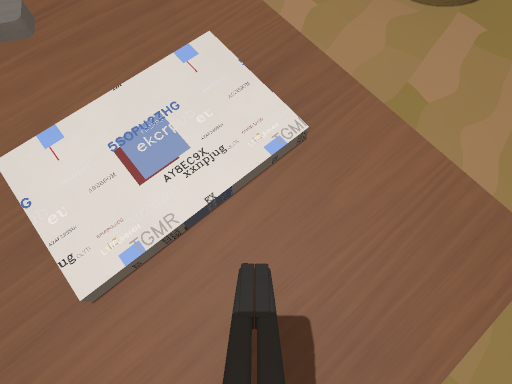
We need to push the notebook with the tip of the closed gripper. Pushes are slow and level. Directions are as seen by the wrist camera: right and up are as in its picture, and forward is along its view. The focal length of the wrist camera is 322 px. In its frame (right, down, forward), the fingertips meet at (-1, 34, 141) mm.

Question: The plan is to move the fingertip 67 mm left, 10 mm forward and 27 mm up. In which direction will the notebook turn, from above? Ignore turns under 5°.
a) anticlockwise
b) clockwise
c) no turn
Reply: b

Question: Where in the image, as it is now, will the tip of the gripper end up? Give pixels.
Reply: (111, 207)

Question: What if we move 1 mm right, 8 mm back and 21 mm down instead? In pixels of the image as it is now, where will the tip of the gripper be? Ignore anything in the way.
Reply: (257, 326)
